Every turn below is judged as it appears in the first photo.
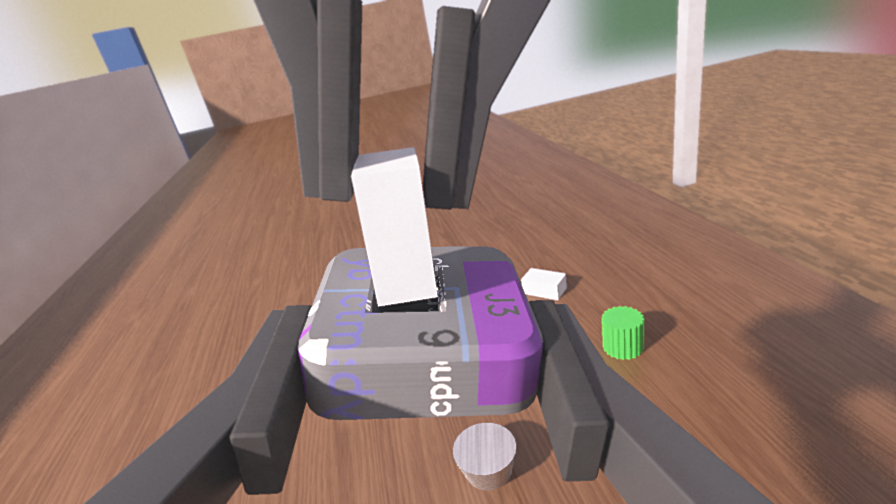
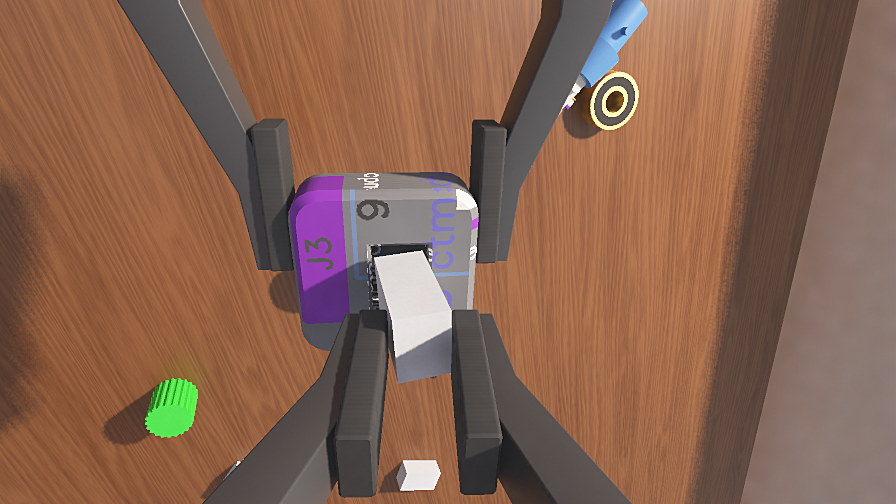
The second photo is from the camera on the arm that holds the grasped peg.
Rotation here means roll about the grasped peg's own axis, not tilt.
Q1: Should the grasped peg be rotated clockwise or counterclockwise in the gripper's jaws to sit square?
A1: Clockwise

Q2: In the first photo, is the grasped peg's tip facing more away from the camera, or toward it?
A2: Away
